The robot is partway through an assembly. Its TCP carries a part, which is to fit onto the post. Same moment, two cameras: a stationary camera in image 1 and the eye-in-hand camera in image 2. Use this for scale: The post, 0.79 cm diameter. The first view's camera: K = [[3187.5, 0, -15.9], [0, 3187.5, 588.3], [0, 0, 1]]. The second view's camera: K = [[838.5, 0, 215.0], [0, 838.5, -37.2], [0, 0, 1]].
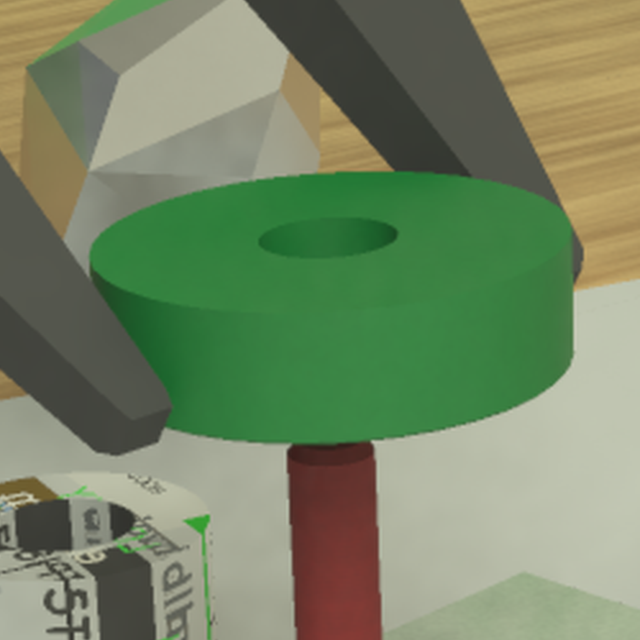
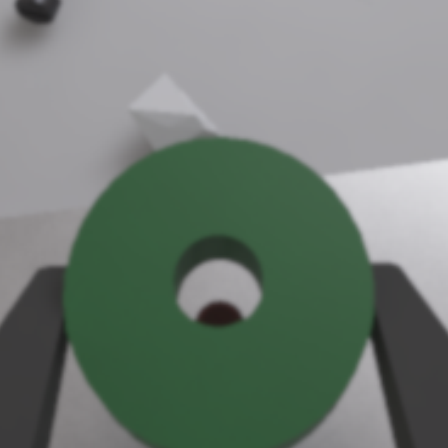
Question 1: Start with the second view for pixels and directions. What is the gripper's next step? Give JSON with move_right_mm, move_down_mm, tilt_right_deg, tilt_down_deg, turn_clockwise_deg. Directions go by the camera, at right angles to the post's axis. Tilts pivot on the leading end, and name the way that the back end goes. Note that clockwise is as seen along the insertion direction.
{"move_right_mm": -0.2, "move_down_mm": 1.3, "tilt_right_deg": 0, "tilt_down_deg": 0, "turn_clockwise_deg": 0}
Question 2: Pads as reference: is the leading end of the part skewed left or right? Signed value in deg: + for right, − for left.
+1.3
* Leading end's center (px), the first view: (333, 362)
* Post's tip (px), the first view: (330, 439)
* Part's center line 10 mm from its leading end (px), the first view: (328, 253)
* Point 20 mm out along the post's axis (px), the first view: (320, 223)
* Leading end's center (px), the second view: (219, 302)
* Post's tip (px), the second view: (219, 325)
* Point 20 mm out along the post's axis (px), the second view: (216, 287)
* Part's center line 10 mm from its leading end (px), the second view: (218, 282)
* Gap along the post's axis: 8 mm
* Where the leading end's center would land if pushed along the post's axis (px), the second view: (220, 316)
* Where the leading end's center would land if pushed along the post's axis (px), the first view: (337, 443)
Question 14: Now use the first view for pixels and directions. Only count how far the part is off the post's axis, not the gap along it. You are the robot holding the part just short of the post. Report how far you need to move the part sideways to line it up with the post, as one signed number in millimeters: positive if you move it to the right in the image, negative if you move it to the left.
-1 mm
